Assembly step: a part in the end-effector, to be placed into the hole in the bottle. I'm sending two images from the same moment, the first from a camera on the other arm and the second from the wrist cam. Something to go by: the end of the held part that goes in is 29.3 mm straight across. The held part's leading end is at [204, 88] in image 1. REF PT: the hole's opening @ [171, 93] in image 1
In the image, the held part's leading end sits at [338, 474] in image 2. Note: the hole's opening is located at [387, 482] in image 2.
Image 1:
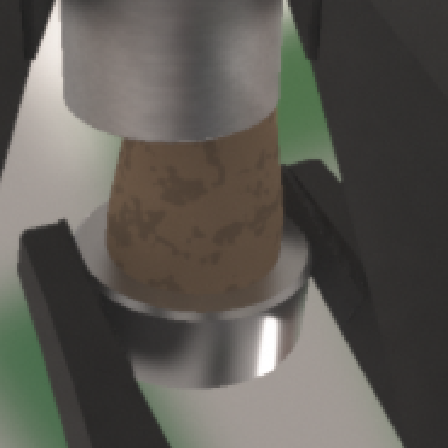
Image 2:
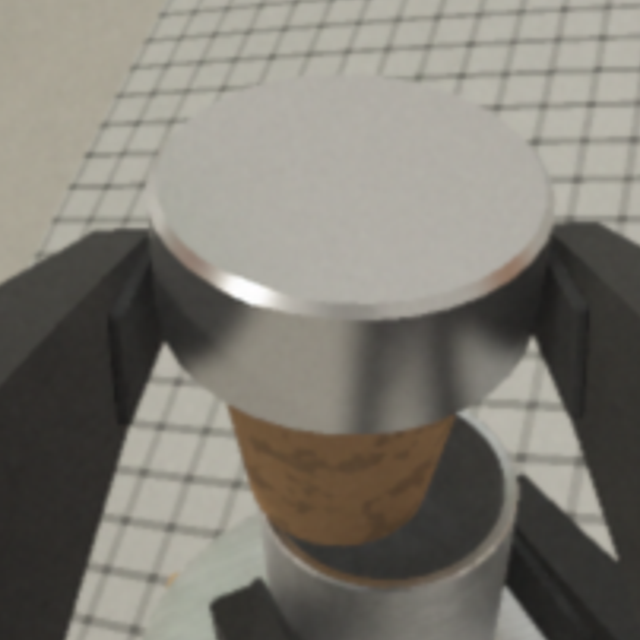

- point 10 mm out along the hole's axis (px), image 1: [171, 150]
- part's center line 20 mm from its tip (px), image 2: [343, 361]
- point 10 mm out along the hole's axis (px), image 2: [388, 430]
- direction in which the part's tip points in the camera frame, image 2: [-0.04, 0.79, 0.61]
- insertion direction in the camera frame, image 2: [0.00, 0.77, 0.63]
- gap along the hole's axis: 1 mm
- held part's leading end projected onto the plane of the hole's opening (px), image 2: [338, 478]
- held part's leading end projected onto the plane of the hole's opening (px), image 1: [204, 84]
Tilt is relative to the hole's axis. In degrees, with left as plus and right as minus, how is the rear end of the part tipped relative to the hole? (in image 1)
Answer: +3.0°
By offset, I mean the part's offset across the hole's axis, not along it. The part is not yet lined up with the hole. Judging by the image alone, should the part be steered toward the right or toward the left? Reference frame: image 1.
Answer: Toward the left
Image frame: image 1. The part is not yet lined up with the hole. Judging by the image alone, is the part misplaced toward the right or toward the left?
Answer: Toward the right
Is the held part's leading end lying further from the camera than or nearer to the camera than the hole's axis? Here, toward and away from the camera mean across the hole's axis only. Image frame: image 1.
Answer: further
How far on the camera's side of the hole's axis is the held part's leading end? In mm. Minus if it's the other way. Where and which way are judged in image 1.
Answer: -4
